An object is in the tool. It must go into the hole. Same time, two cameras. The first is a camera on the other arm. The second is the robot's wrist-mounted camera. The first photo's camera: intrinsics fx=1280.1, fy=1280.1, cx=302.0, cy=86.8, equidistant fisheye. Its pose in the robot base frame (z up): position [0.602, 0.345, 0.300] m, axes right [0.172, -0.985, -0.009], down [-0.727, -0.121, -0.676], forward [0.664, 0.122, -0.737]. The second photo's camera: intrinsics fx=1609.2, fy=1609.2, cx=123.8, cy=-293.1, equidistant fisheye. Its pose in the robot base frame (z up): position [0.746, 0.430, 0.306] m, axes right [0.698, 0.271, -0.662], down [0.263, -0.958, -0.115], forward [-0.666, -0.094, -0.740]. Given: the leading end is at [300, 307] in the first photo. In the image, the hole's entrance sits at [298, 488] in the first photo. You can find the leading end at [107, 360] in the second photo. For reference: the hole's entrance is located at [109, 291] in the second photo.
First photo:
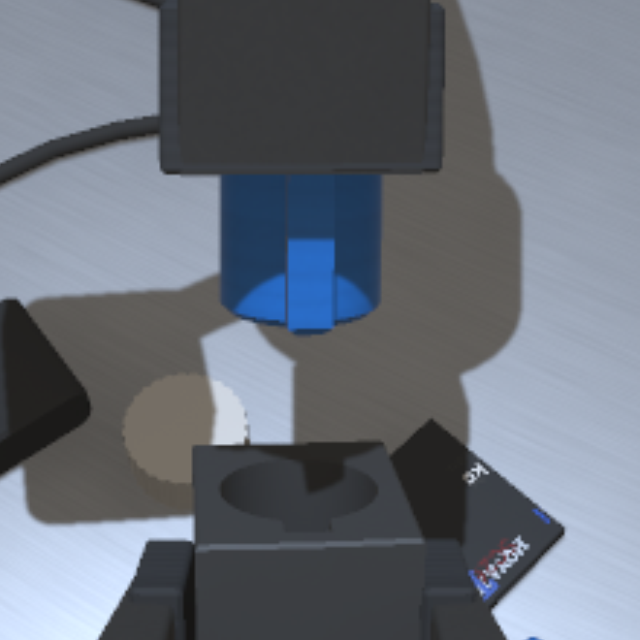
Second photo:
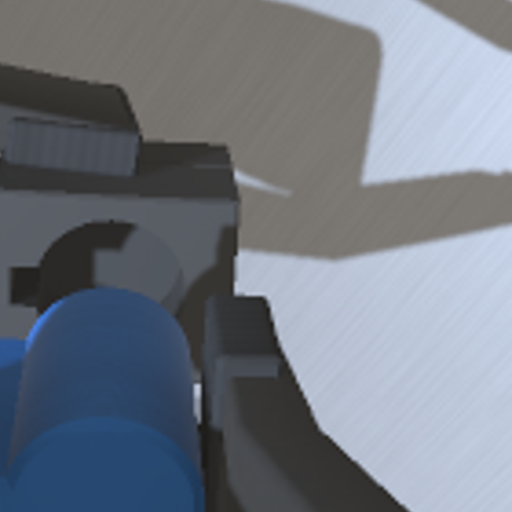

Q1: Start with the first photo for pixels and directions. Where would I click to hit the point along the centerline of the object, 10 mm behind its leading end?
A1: [300, 206]

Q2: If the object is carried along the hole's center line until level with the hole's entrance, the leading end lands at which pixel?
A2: [298, 488]

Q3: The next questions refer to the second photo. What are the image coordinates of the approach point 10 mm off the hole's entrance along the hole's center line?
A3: [108, 326]

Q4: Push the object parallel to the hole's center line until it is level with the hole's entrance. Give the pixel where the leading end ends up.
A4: [109, 291]

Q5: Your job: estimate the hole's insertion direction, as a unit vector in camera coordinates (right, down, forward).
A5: [0.00, 0.01, 1.00]

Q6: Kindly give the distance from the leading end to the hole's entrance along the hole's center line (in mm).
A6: 19.0 mm

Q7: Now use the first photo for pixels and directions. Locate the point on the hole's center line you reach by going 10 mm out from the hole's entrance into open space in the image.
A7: [299, 395]

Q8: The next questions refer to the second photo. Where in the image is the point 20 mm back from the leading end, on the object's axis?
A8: [104, 452]
